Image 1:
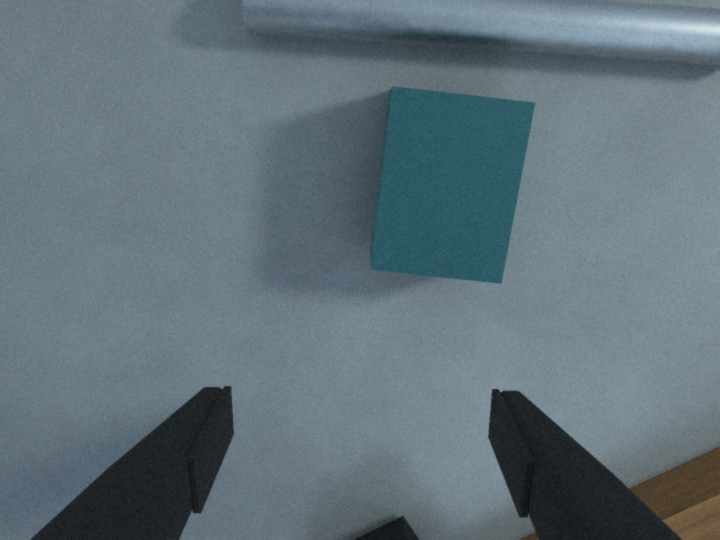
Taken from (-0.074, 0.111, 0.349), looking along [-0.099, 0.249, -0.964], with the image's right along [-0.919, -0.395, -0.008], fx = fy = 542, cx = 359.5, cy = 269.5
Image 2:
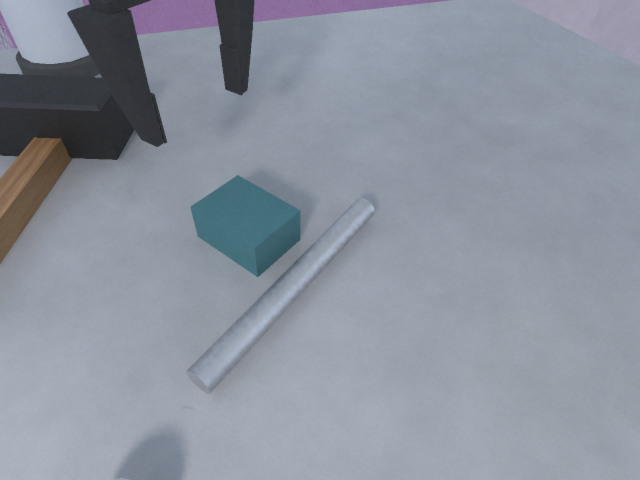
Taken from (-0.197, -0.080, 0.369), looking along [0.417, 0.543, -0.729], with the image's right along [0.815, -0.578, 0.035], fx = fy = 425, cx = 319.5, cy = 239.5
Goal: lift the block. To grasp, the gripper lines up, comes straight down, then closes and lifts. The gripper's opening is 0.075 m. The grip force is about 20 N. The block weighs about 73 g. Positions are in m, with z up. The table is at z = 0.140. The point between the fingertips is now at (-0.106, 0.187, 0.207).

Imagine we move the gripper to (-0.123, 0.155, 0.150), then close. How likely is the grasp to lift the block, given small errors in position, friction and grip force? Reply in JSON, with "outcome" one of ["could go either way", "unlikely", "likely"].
{"outcome": "unlikely"}

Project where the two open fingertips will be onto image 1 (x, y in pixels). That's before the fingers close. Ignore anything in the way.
(336, 280) and (533, 282)

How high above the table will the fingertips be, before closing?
0.010 m

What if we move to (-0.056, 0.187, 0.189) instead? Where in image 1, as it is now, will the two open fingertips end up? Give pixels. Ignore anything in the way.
(97, 324) and (335, 326)

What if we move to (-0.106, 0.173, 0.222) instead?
(237, 396) and (526, 399)
